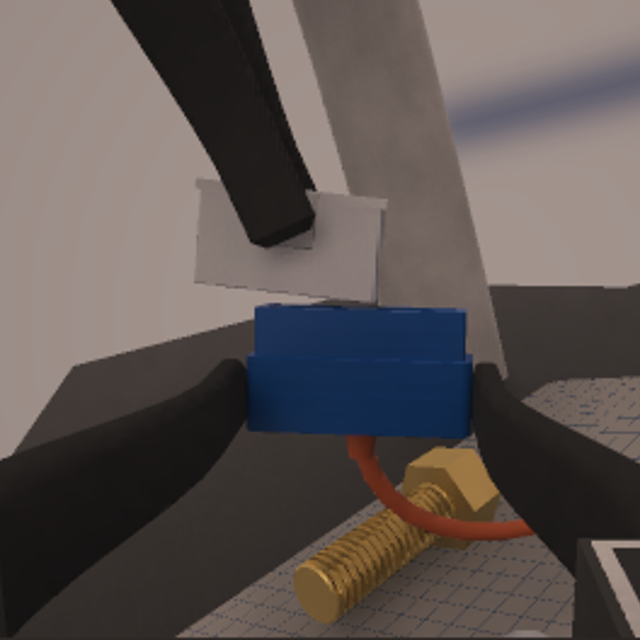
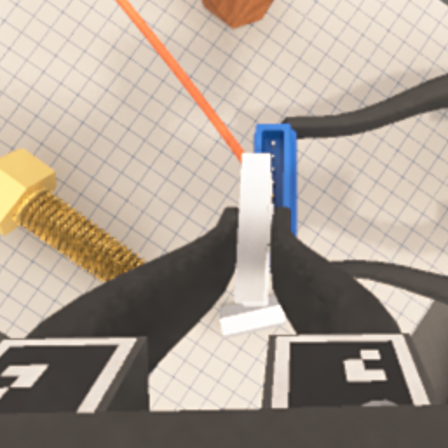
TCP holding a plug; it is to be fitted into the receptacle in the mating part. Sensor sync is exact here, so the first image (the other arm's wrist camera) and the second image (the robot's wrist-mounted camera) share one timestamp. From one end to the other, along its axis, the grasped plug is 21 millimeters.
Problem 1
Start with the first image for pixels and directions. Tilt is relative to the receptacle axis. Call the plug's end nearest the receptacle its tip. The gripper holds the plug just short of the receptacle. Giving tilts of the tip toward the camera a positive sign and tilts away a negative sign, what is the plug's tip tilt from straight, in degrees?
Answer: -3°
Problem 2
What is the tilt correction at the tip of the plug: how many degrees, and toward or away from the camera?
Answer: 3° toward the camera
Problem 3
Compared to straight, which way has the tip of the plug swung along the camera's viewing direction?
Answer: Away from the camera
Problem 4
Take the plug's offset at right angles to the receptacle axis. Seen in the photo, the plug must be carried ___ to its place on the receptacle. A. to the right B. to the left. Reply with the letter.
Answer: A
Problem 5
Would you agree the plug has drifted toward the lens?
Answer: No
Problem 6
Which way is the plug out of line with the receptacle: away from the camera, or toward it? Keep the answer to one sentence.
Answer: It is out of line away from the camera.
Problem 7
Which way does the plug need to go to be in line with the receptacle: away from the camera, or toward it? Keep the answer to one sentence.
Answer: It needs to go toward the camera.
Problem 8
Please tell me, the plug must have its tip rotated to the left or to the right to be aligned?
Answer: To the right.
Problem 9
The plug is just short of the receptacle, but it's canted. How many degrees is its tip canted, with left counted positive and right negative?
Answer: +5°
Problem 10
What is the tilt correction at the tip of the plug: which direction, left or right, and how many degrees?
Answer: Right, 5°
